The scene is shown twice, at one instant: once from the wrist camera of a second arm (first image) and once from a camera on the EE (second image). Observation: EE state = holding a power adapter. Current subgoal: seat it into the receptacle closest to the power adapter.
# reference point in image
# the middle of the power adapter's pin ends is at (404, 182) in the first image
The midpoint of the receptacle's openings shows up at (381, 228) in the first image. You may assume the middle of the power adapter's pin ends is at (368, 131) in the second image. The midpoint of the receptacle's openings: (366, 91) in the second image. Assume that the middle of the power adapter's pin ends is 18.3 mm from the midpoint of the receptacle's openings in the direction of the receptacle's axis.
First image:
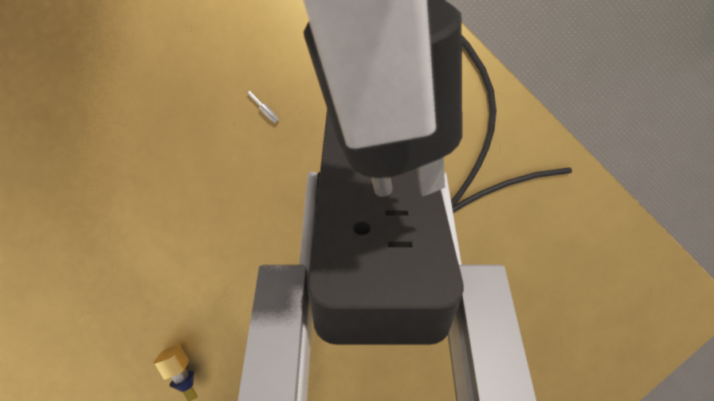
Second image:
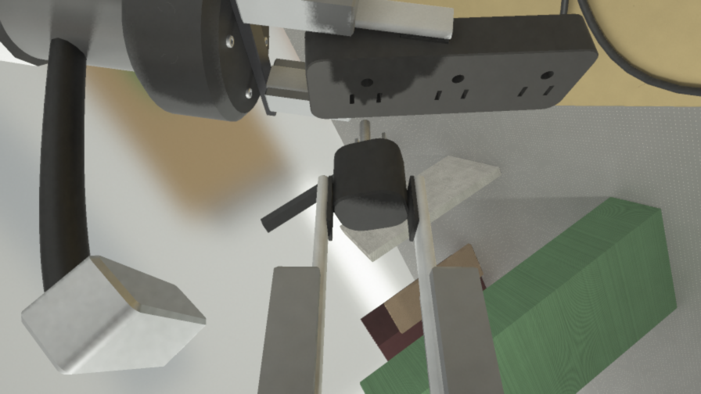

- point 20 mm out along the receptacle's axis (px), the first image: (384, 177)
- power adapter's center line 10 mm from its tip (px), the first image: (399, 155)
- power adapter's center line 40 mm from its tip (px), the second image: (370, 206)
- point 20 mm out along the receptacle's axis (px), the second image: (370, 128)
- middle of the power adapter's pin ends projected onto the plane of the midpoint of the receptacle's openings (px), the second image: (365, 98)
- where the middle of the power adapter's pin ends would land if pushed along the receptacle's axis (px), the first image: (399, 228)
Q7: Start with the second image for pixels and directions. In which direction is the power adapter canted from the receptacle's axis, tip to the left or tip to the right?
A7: right
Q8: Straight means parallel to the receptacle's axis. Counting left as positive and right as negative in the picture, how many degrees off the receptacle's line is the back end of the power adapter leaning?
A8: 2.6°
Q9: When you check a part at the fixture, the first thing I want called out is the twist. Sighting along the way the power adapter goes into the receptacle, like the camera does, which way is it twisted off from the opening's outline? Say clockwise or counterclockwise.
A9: counterclockwise
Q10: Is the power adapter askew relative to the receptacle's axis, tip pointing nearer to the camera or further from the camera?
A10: further
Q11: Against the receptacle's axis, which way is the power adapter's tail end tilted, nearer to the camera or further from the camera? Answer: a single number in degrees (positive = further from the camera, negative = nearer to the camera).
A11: -12.5
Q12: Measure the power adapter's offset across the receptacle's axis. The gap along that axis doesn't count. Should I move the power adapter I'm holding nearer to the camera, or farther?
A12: I should move it nearer.
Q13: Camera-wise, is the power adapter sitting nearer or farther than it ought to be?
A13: farther
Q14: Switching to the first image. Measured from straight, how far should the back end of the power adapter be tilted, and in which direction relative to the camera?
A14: 5.8°, away from the camera
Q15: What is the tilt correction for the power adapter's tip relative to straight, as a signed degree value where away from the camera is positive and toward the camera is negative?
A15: -5.8°
